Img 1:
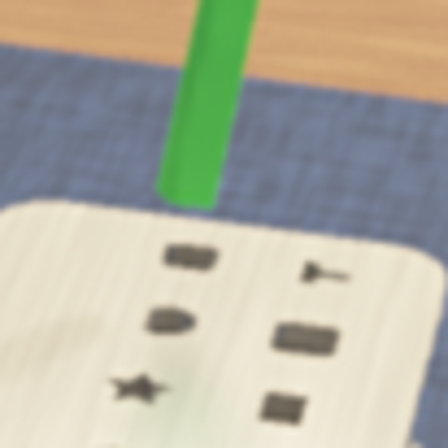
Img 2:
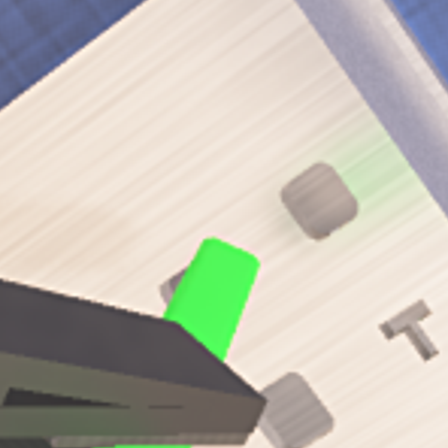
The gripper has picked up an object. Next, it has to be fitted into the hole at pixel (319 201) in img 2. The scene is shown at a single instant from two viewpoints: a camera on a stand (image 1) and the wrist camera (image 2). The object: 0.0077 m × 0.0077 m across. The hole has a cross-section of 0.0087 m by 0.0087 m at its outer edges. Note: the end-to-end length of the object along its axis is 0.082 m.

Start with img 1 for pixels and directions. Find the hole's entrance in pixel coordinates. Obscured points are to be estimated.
(190, 256)
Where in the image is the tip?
(184, 197)
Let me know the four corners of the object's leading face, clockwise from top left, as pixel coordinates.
(153, 186), (199, 191), (216, 208), (169, 204)
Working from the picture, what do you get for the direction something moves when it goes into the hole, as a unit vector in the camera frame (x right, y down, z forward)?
[-0.07, 0.87, 0.49]
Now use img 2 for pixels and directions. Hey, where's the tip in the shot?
(222, 272)
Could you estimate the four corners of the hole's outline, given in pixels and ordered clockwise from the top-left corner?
(274, 191), (325, 156), (365, 211), (313, 246)
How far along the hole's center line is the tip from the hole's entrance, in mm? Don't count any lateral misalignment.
15.0 mm
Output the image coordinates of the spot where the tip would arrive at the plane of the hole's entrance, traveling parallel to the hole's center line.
(261, 241)
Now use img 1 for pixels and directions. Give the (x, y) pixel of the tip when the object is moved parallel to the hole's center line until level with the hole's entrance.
(179, 285)
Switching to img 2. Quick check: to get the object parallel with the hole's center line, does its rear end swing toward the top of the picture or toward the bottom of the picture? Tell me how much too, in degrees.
0°
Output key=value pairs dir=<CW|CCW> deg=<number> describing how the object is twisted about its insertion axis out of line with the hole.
dir=CCW deg=28
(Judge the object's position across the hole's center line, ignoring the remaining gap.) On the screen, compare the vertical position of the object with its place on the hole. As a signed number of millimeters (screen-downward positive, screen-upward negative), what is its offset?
+5.6 mm
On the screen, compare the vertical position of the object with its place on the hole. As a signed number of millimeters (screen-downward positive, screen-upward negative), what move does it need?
-5.6 mm
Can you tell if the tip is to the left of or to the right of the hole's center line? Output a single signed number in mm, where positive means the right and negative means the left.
-8.3
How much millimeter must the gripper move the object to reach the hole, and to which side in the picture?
8.3 mm to the right
